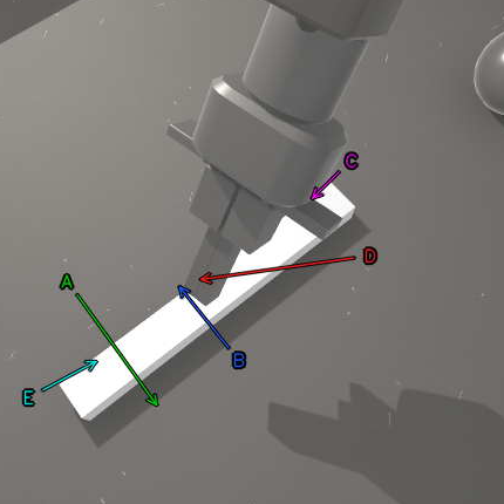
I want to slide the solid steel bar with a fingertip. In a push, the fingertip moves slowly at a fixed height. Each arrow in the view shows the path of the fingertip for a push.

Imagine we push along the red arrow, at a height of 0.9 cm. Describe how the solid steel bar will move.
It slides, and turns counterclockwise by about 20° (seen from above).
